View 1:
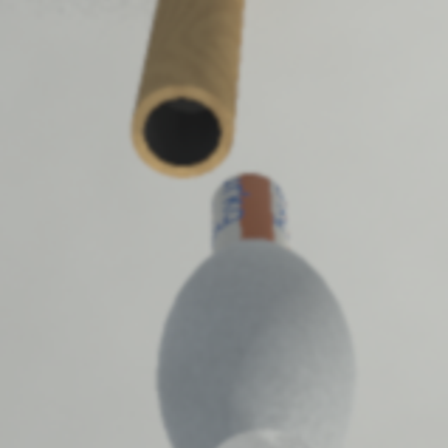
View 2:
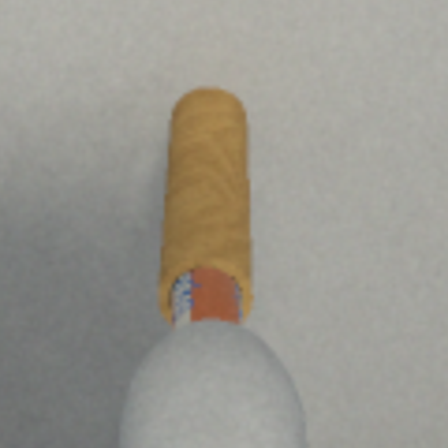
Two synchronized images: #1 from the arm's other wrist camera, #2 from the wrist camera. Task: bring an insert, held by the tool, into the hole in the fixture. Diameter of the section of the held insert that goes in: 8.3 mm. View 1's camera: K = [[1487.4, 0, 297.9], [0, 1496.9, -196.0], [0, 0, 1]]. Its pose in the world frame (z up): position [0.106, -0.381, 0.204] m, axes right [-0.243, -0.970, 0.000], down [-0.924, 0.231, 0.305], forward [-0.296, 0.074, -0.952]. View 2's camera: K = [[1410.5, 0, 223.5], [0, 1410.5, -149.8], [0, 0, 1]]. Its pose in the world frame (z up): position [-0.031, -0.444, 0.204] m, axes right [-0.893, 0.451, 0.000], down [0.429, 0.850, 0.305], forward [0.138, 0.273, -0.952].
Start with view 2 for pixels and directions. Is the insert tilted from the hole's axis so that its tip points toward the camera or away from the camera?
Away

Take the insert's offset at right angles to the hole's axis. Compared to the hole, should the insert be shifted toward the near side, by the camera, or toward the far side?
Toward the far side, 8.5 mm.

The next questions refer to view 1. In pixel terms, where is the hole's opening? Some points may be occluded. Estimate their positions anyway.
x=182, y=132

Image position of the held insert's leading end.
x=248, y=202

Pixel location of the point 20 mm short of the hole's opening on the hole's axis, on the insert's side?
x=168, y=229

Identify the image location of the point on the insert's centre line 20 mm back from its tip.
x=254, y=325

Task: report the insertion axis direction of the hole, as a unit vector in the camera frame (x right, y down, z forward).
[0.00, -0.31, 0.95]

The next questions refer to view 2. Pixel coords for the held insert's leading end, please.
x=205, y=296

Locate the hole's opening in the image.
x=205, y=298

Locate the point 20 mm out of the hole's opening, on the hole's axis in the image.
x=203, y=402

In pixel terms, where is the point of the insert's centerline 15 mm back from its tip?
x=209, y=370

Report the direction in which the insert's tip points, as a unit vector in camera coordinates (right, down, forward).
[-0.04, -0.23, 0.97]

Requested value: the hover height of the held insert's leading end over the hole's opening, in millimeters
11.6

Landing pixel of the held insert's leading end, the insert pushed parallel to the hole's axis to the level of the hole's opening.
x=206, y=241

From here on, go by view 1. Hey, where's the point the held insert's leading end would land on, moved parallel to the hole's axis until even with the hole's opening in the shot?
x=251, y=148
